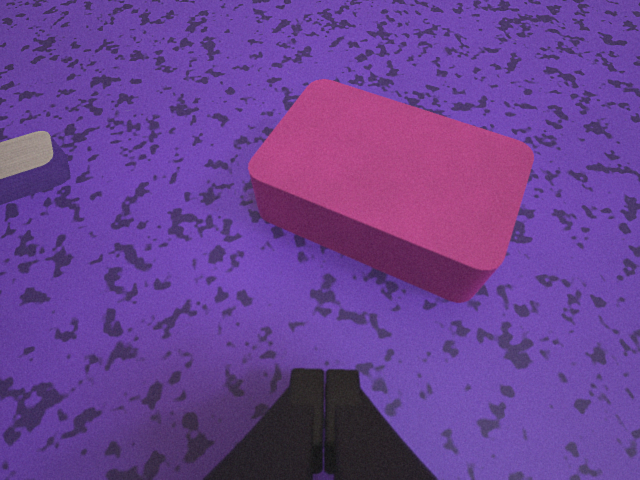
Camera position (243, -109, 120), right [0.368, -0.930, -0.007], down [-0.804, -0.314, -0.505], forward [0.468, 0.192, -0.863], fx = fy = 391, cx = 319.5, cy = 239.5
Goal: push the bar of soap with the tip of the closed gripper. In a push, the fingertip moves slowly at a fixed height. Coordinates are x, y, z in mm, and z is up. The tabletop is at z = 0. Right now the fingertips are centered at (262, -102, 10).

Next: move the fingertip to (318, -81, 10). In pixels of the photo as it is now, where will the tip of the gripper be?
(327, 200)

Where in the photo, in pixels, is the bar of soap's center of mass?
(386, 182)

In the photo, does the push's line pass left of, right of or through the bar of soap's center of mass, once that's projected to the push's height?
Left of it

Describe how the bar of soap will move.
It slides, and turns clockwise by about 15° (seen from above).

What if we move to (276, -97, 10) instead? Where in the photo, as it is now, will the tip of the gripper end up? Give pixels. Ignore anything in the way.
(326, 326)

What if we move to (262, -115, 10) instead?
(371, 401)

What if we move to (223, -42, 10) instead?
(46, 440)
